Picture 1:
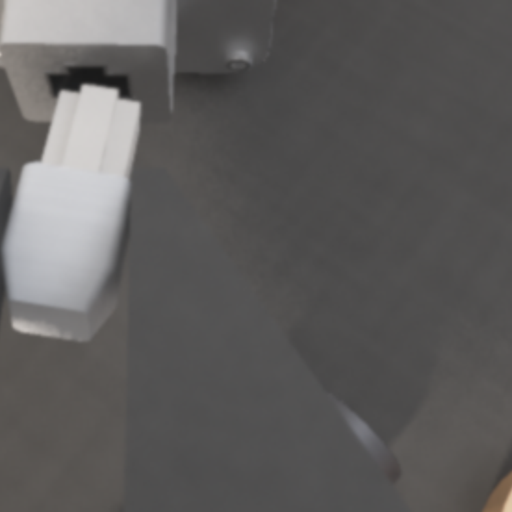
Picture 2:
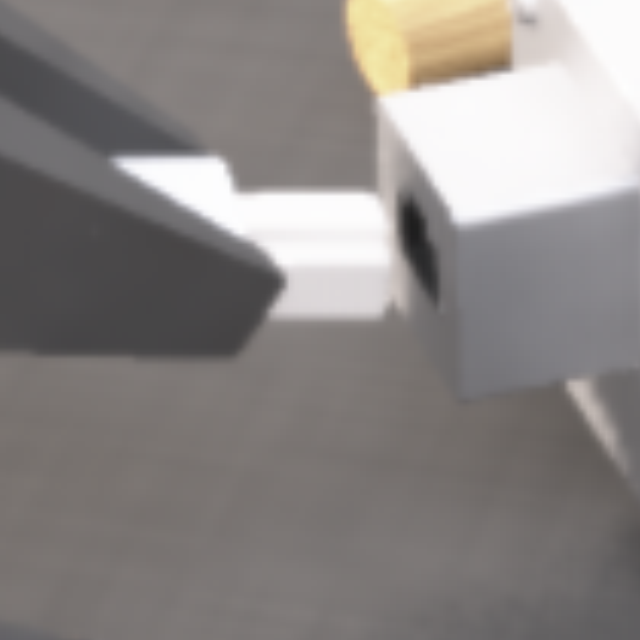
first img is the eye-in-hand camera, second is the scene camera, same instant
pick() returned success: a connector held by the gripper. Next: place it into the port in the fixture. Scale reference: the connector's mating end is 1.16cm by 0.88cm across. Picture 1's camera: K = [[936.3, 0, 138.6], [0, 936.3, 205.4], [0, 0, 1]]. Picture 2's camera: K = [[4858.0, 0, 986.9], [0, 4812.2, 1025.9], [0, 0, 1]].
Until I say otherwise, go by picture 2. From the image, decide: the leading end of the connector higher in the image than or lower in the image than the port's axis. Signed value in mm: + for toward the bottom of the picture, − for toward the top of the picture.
-0.5
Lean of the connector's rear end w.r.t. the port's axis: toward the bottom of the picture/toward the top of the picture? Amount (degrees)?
11° up
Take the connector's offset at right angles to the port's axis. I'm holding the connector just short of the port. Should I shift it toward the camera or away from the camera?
I should shift it away from the camera.
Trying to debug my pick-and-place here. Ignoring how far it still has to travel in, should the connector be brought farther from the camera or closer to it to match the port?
Farther
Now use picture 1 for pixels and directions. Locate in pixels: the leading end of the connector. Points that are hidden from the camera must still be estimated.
(101, 109)
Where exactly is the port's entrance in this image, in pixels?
(89, 85)
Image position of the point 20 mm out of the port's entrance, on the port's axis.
(79, 207)
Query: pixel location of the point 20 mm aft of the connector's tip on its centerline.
(72, 225)
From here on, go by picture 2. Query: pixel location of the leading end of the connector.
(376, 255)
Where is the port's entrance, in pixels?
(418, 251)
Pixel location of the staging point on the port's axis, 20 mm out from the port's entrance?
(228, 289)
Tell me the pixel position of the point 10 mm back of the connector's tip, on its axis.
(278, 255)
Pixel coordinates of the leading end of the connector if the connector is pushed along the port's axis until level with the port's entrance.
(425, 245)
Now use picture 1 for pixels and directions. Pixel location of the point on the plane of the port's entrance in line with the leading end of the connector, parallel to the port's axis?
(103, 78)
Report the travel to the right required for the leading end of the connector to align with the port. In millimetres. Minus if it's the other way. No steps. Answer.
-2.0
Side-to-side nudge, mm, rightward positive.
-2.0 mm
